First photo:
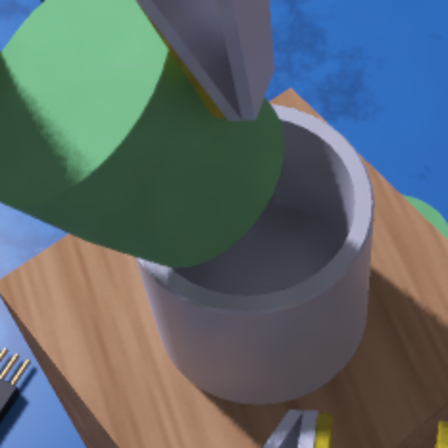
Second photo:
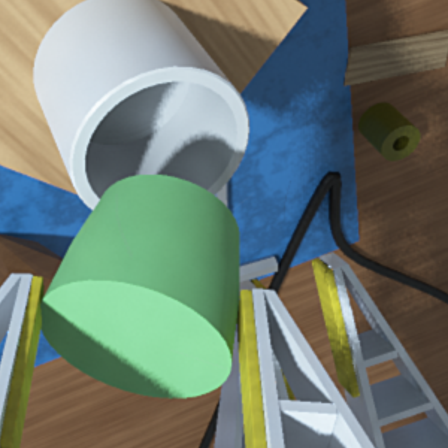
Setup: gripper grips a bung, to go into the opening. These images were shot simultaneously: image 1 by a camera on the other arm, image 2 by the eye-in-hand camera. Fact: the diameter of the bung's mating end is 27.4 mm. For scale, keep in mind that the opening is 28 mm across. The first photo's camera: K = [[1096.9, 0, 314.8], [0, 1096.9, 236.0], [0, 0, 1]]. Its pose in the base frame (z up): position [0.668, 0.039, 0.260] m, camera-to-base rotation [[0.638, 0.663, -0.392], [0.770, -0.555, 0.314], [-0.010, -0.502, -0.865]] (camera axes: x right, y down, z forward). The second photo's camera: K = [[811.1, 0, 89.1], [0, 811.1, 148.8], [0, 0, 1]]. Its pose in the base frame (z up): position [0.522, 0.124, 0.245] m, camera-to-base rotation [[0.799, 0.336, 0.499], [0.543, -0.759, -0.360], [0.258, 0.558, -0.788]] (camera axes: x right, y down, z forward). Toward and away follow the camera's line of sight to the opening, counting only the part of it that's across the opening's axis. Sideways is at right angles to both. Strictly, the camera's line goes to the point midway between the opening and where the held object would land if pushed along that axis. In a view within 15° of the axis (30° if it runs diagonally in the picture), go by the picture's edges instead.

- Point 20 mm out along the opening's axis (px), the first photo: (239, 110)
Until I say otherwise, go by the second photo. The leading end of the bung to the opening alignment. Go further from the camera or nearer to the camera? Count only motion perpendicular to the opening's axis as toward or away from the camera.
Nearer
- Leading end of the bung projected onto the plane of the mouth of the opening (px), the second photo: (143, 179)
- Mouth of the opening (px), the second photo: (162, 151)
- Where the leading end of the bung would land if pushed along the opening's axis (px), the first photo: (213, 230)
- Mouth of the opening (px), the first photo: (249, 201)
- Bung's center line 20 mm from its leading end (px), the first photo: (86, 94)
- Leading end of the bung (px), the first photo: (204, 177)
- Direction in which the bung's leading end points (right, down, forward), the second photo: [0.29, -0.68, 0.67]
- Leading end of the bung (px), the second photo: (167, 225)
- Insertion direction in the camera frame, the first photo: [0.01, 0.50, 0.86]
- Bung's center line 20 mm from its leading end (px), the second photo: (137, 326)
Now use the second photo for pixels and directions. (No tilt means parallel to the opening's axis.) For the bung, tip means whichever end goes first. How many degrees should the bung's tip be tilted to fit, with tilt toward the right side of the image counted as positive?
-33°
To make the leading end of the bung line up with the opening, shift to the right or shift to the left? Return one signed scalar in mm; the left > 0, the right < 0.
-5
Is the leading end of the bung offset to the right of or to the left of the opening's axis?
Left
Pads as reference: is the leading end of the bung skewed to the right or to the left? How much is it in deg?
Right, 12°
